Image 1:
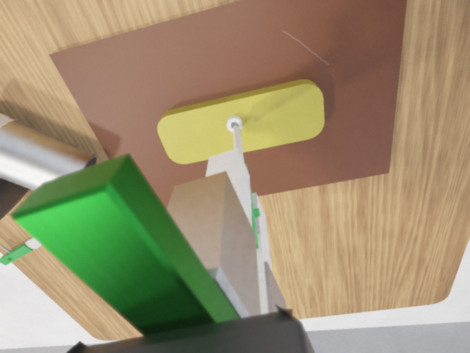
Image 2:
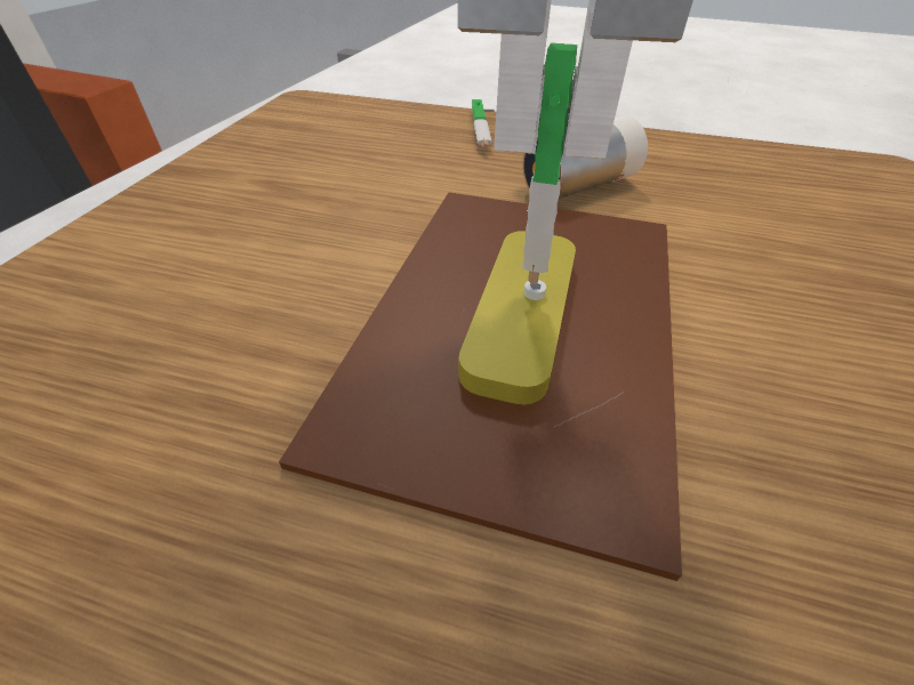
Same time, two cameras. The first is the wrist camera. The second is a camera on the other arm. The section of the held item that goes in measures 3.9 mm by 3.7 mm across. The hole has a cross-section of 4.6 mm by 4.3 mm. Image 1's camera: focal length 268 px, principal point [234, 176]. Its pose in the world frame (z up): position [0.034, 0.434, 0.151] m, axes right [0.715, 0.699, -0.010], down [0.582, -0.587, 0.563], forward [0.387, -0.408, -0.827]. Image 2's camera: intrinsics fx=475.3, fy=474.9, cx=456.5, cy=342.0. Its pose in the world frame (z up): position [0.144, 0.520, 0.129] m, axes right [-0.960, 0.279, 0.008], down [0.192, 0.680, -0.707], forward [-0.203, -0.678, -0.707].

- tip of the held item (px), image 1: [236, 128]
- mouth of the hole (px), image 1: [234, 125]
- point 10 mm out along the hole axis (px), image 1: [234, 133]
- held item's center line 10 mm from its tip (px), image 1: [237, 137]
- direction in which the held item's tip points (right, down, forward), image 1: [-0.04, -0.57, 0.82]
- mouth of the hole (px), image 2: [535, 286]
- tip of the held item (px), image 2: [533, 281]
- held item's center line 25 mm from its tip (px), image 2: [540, 224]
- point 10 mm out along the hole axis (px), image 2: [539, 264]
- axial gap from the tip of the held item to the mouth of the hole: 2.6 mm
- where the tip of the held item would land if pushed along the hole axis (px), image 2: [532, 286]
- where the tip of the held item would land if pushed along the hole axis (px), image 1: [236, 126]
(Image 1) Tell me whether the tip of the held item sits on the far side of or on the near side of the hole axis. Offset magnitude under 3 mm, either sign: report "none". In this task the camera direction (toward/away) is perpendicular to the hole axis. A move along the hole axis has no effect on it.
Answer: none
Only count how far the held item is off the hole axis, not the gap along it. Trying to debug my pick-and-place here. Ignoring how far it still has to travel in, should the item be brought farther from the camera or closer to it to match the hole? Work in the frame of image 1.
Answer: Closer
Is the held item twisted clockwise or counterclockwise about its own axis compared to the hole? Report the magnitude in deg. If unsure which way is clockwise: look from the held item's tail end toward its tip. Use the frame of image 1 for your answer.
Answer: Unclear from this view: somewhere between 19° clockwise and 14° counterclockwise. I'd look again from closer, or from another side.
